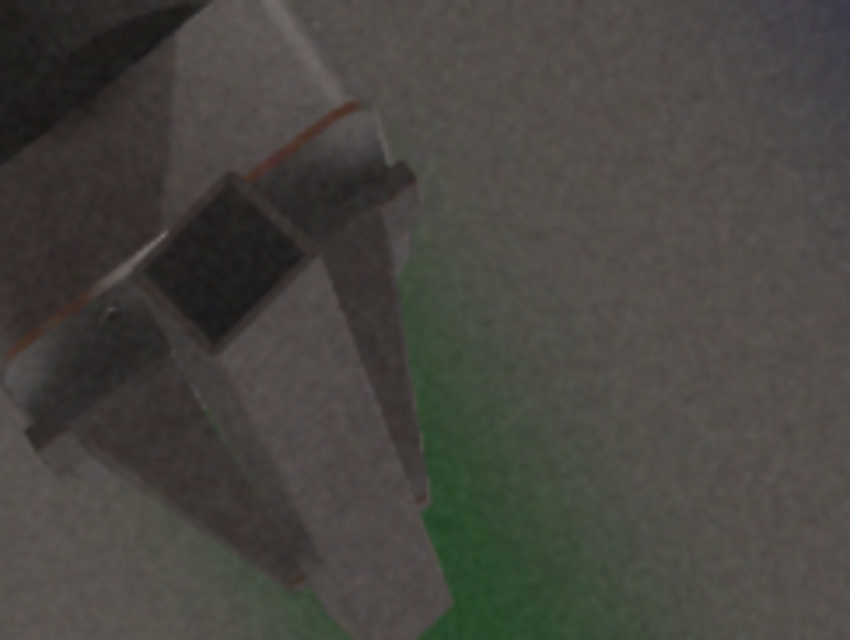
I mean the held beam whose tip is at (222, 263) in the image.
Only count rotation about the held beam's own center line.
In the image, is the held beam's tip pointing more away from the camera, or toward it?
Toward

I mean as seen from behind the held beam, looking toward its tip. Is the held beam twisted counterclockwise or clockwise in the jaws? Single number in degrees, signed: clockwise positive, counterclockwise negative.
+11.2

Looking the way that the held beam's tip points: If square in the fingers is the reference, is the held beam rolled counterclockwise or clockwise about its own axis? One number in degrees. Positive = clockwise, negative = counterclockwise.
+11.2

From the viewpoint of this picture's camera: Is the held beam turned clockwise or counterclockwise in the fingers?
Counterclockwise

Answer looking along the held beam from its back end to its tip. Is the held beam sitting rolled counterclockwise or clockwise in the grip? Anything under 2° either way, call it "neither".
Clockwise
